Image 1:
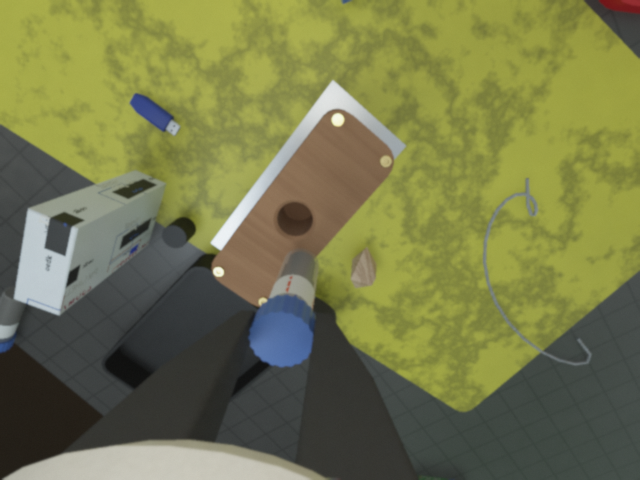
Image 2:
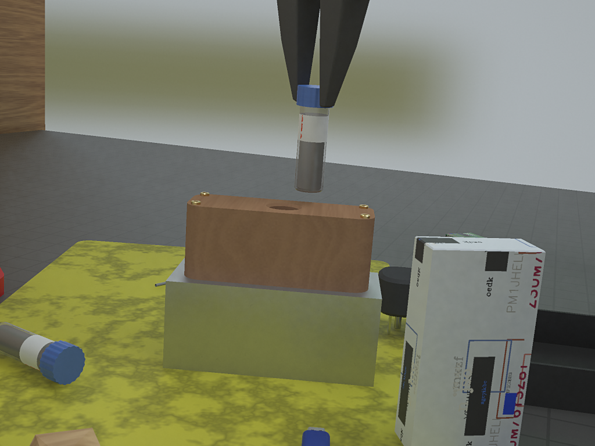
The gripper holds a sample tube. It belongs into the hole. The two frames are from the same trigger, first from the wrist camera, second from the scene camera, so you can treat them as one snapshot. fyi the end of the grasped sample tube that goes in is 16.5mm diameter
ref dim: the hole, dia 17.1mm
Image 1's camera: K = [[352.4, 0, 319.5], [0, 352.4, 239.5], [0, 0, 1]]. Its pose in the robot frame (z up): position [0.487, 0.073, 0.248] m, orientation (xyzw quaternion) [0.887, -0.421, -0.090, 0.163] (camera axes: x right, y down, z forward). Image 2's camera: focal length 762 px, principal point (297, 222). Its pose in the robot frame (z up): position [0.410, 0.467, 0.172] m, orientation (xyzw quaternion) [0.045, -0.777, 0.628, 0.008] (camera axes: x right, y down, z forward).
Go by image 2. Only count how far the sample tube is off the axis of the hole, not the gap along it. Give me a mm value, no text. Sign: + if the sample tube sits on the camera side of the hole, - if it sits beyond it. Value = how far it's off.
-13.7

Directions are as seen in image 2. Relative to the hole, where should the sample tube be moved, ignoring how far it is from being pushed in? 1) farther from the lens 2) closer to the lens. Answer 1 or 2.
2

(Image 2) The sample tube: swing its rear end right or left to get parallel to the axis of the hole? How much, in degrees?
0°

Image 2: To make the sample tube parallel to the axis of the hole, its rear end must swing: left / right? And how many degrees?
0°

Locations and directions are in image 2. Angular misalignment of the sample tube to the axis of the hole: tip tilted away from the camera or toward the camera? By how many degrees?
2° away

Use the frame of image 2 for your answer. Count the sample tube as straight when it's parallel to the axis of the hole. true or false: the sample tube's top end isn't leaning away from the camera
true

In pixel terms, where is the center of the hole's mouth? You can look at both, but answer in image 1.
(294, 220)

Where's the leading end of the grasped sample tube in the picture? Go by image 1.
(301, 263)

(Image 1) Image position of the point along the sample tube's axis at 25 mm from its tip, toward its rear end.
(294, 289)

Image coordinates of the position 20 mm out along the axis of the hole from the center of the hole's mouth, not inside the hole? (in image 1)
(290, 235)

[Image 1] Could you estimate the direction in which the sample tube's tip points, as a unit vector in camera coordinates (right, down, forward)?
[0.06, -0.34, 0.94]

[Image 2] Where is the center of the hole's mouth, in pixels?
(283, 206)

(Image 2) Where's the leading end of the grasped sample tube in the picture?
(308, 189)

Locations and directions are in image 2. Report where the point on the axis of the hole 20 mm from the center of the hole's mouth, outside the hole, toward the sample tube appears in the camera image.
(286, 170)

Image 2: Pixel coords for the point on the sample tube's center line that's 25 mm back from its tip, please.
(311, 146)

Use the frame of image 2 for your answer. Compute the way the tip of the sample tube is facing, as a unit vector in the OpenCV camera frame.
[-0.07, 0.97, 0.25]

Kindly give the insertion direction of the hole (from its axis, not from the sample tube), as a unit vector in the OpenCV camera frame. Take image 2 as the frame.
[-0.07, 0.98, 0.21]

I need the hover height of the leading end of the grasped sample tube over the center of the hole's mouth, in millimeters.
7.9

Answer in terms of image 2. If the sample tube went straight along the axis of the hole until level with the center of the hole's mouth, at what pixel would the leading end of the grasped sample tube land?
(307, 203)

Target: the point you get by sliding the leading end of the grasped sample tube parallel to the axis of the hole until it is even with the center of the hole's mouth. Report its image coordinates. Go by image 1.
(302, 256)

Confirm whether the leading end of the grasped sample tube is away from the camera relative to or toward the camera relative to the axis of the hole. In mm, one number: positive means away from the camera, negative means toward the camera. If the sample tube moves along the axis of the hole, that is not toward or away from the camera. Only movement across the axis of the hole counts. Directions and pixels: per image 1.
17.6

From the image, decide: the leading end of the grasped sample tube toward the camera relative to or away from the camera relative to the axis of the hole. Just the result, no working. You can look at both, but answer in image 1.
away

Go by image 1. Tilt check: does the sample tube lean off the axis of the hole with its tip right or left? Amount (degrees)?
2° right

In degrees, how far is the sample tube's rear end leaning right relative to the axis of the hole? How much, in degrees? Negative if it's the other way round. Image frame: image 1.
-2
